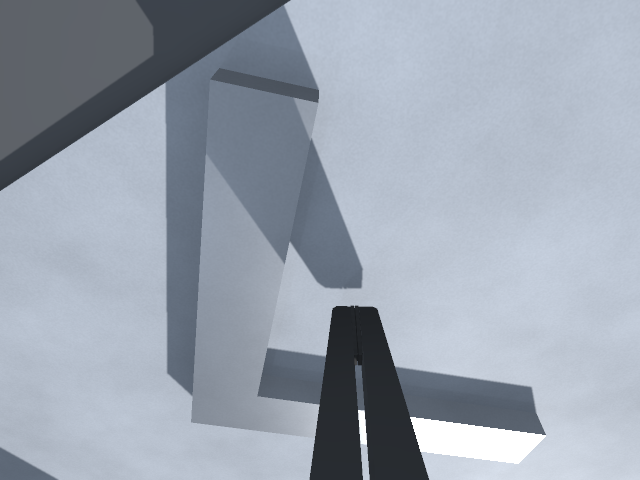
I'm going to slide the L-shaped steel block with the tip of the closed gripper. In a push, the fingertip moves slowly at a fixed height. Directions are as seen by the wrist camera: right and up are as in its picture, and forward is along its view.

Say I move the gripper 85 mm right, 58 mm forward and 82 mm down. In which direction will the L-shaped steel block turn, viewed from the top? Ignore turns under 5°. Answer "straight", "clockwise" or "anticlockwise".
clockwise

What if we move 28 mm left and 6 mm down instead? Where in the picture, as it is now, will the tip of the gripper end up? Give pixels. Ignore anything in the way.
(271, 328)

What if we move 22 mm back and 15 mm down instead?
(360, 376)
